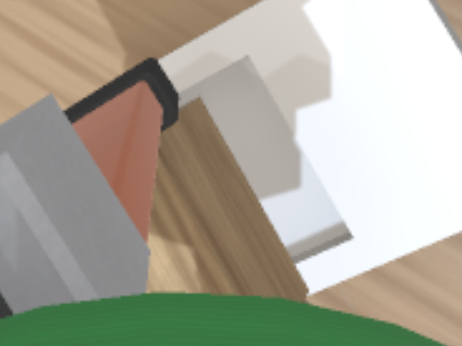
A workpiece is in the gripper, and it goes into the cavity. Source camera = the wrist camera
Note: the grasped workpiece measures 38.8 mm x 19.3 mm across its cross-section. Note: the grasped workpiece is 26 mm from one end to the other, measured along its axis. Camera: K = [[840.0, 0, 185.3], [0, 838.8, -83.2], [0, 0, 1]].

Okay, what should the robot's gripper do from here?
It's lined up and straight, so guide it straight in.

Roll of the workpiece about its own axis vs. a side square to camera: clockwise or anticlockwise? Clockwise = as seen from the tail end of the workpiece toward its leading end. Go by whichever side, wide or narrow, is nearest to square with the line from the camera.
Clockwise

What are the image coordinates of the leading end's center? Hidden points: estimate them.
[211, 210]

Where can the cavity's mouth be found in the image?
[254, 167]

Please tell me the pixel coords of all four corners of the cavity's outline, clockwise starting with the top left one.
[161, 102], [248, 54], [354, 238], [260, 279]

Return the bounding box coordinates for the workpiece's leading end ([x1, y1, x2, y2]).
[126, 101, 303, 318]

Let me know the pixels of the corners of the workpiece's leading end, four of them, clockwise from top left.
[126, 141], [199, 101], [303, 284], [223, 318]

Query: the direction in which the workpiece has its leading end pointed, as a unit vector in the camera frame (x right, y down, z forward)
[0.34, -0.07, 0.94]

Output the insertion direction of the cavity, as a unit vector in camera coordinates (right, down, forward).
[0.34, -0.07, 0.94]

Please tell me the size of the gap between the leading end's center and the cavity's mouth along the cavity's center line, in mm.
24.5 mm

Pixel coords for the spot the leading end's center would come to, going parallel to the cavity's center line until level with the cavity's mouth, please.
[248, 164]

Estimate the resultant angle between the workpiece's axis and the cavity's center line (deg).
0 degrees
